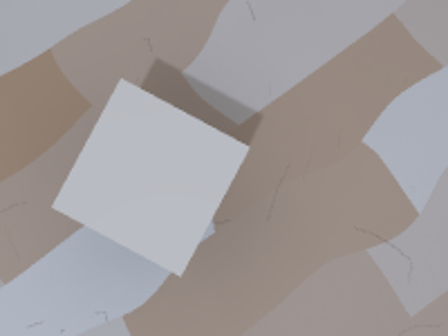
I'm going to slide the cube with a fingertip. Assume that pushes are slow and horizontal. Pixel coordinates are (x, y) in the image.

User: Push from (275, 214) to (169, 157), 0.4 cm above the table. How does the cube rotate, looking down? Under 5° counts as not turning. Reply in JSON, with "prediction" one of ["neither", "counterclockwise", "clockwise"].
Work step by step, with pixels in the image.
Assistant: In the image, it goes mostly left.
The center of mass is at (156, 182). Projected to the push's height, it's at (159, 185).
The push's line passes above the center of mass.
Pushing left, above the center of mass, turns it counterclockwise.
Answer: {"prediction": "counterclockwise"}
